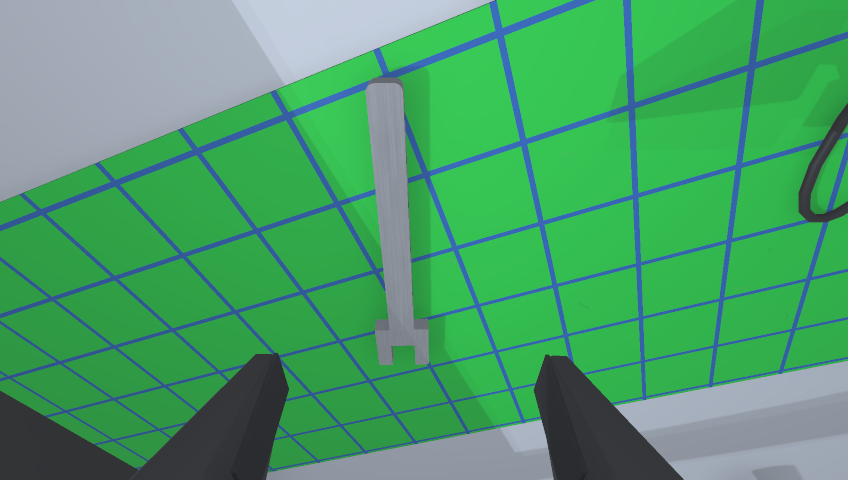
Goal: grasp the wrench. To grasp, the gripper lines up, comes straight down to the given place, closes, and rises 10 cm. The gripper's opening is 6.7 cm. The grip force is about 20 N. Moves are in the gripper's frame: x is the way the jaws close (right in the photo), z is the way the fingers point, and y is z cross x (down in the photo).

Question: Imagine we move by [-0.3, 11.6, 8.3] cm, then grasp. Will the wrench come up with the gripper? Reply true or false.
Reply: false
